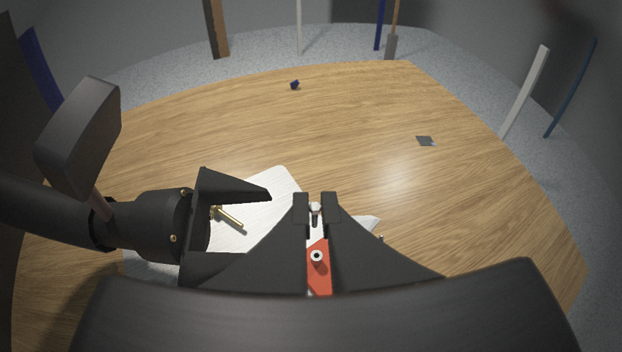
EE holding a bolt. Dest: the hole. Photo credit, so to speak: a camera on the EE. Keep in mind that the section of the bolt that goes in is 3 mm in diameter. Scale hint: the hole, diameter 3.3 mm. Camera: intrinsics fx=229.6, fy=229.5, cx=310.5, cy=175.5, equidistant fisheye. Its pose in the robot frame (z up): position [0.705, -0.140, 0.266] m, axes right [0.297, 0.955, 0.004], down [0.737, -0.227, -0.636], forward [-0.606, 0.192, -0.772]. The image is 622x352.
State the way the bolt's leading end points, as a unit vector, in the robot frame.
[0.00, 0.00, -1.00]

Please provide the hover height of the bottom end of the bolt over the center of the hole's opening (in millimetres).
44.6 mm

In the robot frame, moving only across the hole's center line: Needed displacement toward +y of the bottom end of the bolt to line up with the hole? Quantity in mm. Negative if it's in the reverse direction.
2.4

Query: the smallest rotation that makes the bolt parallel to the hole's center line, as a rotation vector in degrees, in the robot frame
[0, 0, 0]

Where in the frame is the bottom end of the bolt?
(314,225)

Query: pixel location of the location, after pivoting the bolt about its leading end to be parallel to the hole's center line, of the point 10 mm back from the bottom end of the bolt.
(314,214)

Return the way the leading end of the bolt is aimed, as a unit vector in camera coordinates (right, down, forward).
[0.00, 0.64, 0.77]

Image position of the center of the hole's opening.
(316,255)

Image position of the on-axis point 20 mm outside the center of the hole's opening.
(317,243)

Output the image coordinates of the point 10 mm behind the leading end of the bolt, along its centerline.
(314,214)

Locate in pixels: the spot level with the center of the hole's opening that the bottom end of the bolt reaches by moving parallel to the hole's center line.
(313,257)

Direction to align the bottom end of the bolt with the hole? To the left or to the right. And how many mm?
right, 2.0 mm

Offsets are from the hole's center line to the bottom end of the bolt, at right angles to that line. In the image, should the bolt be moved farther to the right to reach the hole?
Yes

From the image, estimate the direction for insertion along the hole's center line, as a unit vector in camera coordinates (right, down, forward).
[0.00, 0.64, 0.77]

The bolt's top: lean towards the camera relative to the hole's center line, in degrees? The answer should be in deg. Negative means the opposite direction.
0

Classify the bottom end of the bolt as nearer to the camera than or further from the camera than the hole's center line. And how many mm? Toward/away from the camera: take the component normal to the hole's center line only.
nearer, 1.4 mm

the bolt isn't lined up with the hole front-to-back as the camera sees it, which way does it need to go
back, away from the camera
